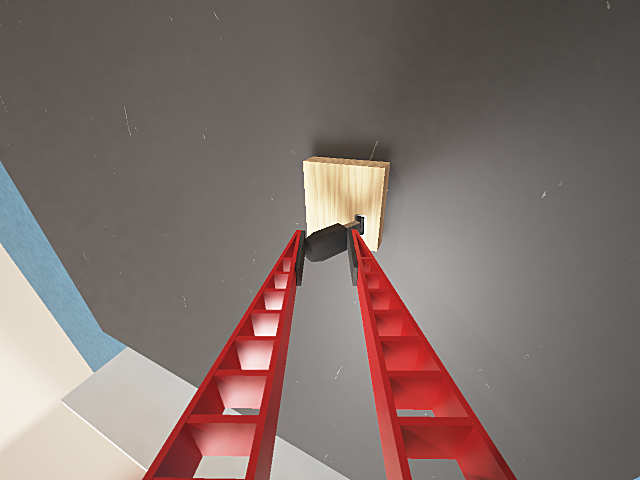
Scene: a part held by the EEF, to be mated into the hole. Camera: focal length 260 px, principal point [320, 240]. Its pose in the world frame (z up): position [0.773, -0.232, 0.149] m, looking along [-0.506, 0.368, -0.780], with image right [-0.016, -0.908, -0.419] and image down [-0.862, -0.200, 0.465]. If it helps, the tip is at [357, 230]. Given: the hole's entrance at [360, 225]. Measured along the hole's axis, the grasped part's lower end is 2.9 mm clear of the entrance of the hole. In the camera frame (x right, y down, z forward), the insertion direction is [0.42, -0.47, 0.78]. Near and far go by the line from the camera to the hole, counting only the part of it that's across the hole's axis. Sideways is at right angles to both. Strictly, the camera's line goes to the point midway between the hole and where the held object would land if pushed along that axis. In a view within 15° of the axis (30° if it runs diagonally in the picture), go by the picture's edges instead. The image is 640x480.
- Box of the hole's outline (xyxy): [355, 215, 364, 235]
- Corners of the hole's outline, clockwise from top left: [356, 215], [364, 216], [363, 235], [355, 234]
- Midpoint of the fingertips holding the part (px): [326, 238]
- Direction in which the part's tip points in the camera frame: [0.81, -0.33, 0.49]
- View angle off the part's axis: 52.3 deg
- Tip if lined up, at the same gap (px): [358, 227]
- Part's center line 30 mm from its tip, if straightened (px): [339, 256]
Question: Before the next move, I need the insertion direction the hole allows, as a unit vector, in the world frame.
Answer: [0.00, 0.00, -1.00]
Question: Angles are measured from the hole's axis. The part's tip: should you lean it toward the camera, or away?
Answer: away
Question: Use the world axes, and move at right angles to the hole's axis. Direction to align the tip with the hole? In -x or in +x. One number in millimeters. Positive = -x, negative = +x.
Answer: -1.8
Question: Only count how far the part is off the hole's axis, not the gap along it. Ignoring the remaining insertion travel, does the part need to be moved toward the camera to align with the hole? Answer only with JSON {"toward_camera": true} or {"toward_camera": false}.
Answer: {"toward_camera": true}
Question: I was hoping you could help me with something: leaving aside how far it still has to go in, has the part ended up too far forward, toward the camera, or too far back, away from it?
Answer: back
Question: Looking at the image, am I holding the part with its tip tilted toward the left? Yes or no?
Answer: No
